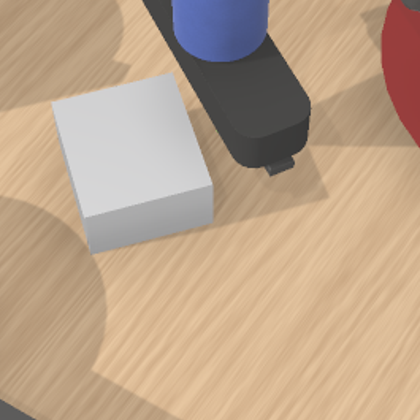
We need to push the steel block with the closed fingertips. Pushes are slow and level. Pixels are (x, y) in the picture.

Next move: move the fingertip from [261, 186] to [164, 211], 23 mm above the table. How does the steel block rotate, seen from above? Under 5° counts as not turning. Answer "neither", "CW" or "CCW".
CW
